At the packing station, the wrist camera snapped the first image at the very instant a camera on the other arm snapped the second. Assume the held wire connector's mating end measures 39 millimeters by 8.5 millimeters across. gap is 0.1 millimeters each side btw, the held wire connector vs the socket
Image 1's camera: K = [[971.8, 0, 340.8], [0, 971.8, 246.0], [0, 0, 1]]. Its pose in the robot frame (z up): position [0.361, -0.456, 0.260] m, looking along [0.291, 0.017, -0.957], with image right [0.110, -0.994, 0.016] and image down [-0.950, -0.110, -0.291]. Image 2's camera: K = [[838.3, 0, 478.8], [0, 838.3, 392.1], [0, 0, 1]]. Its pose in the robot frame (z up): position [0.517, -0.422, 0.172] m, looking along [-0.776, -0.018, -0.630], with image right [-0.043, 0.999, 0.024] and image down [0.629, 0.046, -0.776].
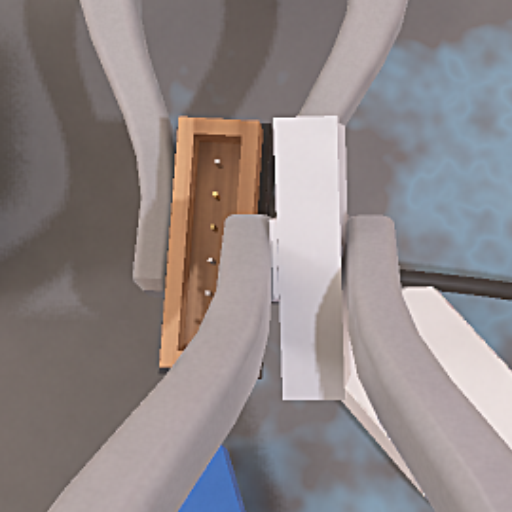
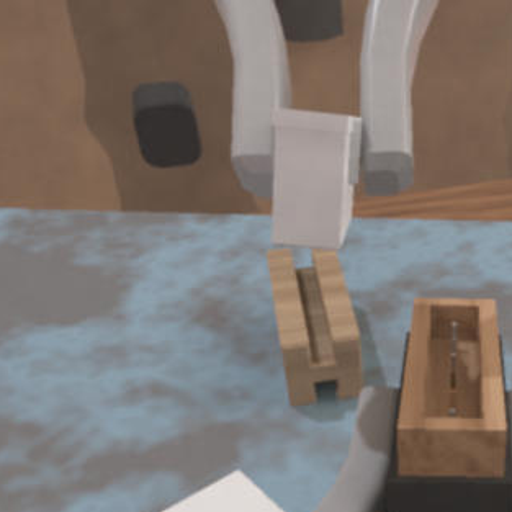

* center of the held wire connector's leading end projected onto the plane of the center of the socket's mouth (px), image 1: [324, 262]
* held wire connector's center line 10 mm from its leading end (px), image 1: [314, 255]
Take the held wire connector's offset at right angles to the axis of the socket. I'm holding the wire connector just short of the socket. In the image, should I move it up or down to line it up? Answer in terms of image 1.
up
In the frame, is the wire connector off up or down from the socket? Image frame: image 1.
down
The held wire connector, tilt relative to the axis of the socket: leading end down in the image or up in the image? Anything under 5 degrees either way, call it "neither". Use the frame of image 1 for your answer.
up
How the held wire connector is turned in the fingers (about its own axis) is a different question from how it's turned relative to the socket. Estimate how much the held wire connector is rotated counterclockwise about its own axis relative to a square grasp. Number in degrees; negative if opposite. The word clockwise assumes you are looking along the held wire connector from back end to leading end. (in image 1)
+2
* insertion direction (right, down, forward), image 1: [0.01, 0.12, 0.99]
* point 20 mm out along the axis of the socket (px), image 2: [456, 232]
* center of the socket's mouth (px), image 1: [210, 241]
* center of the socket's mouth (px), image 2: [453, 354]
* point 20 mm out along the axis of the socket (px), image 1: [192, 225]
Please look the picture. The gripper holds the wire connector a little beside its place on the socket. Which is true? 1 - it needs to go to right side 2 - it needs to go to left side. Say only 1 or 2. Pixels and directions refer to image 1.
2
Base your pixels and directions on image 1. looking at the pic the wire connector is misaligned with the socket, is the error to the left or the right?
to the right
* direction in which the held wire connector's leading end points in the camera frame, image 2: [-0.10, 0.95, 0.29]
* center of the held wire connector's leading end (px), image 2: [317, 230]
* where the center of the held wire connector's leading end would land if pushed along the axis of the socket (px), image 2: [324, 344]
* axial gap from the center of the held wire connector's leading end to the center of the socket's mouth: 18.9 mm
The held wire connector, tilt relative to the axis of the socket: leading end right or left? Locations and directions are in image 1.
right
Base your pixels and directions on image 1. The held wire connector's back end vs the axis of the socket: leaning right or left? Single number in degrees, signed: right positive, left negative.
-5
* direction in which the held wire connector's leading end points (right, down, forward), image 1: [0.09, -0.08, 0.99]
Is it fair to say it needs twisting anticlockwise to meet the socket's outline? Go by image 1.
No
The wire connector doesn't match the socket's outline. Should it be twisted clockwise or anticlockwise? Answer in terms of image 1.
clockwise
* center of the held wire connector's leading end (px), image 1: [322, 250]
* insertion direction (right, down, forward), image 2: [-0.03, 0.87, 0.49]
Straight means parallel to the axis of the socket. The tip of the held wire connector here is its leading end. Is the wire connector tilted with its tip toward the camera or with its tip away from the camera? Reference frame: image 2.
It's tilted 12° with its tip toward the camera.
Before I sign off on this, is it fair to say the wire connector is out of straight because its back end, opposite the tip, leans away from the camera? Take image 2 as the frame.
Yes
